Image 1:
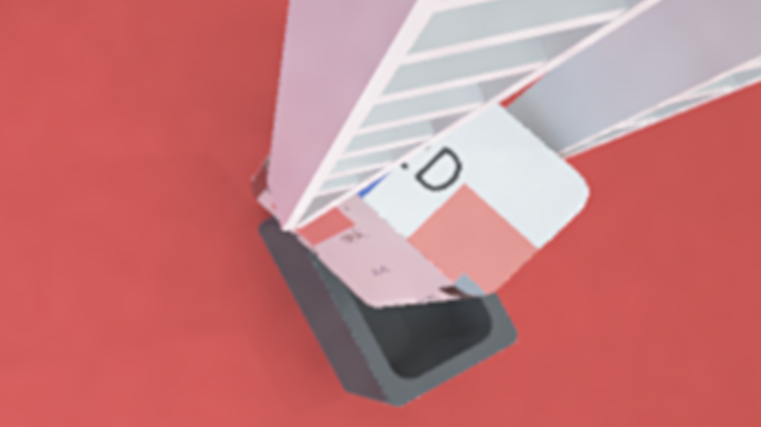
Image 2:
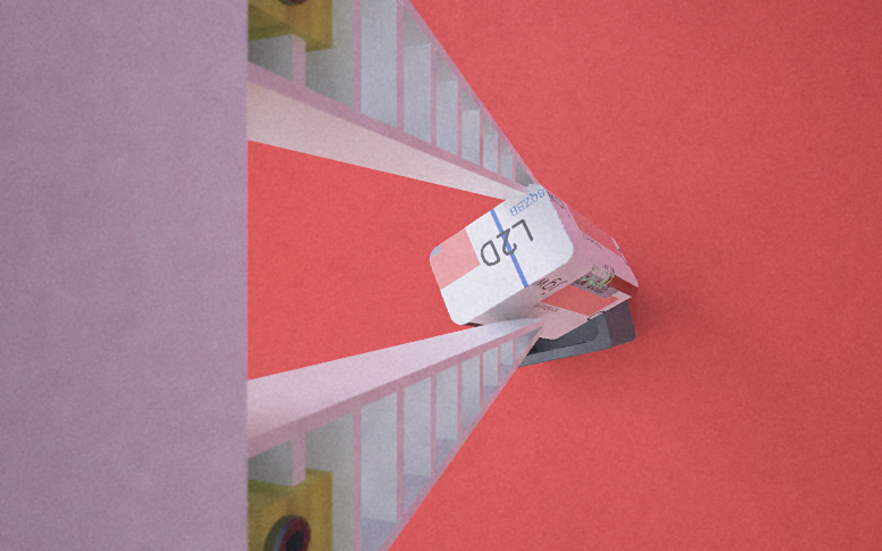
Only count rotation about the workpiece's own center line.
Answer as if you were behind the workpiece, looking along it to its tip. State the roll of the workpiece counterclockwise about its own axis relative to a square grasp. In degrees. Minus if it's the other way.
31

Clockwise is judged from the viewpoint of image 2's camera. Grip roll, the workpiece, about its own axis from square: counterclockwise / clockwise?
Counterclockwise

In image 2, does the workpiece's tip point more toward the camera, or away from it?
Away

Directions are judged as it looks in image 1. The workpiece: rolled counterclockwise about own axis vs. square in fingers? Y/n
Yes

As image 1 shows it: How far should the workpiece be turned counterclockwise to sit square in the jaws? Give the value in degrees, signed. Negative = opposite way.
-31
